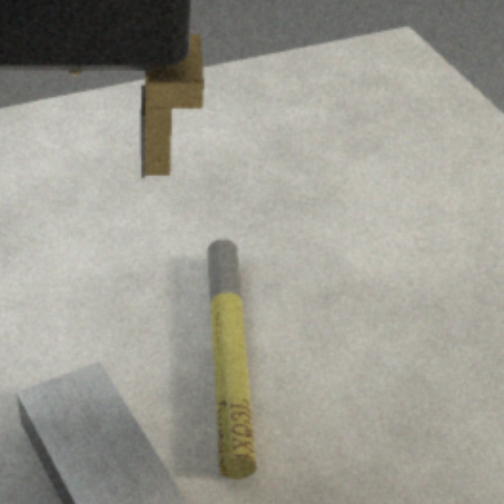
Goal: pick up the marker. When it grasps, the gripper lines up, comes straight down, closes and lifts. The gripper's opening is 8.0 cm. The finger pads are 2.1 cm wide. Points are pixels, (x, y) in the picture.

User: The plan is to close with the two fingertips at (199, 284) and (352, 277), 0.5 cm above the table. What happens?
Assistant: It's held firmly, and lifts cleanly.
